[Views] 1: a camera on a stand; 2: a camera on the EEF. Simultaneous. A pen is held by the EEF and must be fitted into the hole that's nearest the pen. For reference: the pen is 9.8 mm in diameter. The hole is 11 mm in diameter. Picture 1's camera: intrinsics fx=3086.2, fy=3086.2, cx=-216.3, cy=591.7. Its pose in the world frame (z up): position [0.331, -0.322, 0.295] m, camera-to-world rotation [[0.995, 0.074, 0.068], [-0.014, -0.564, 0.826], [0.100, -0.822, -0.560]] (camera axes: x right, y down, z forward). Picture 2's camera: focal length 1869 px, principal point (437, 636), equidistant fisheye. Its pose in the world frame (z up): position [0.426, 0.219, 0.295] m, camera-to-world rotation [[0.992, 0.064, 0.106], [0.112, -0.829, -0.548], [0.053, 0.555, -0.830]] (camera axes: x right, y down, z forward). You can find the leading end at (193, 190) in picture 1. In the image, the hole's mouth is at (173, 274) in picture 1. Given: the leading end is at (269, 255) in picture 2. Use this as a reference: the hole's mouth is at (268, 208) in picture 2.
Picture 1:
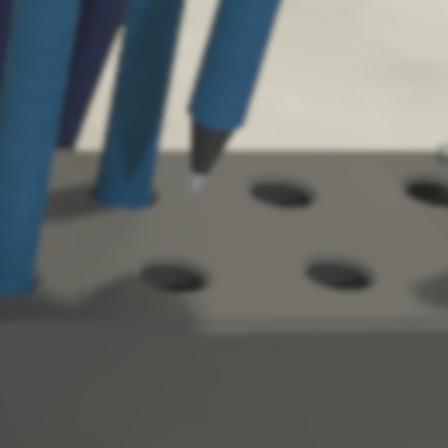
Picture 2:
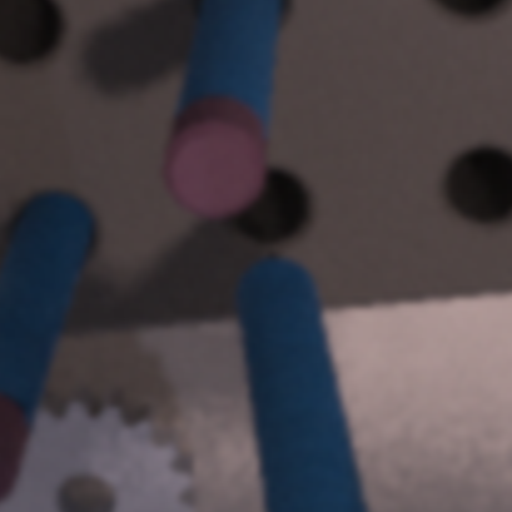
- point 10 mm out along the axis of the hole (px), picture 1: (183, 220)
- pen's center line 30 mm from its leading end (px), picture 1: (243, 21)
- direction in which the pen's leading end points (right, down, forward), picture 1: [-0.19, 0.82, 0.54]
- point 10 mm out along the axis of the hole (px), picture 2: (266, 235)
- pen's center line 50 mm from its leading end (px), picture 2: (301, 433)
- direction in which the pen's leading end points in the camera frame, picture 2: [-0.15, -0.55, 0.82]
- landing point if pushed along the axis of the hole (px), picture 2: (272, 211)
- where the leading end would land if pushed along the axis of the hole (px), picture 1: (177, 275)
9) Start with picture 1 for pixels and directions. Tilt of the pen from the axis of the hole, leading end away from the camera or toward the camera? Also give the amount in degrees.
toward, 1.9 degrees
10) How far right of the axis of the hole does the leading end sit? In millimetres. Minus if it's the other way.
+0.7
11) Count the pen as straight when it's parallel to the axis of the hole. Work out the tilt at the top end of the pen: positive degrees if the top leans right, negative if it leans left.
+5.0°
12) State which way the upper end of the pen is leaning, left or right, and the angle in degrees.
Right, 5.0 degrees
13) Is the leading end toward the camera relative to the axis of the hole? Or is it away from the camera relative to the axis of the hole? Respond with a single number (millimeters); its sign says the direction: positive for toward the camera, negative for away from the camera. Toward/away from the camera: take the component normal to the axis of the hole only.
+0.3
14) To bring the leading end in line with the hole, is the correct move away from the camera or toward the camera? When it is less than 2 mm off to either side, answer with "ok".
ok
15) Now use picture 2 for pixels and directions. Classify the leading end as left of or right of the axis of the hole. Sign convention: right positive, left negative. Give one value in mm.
+0.6
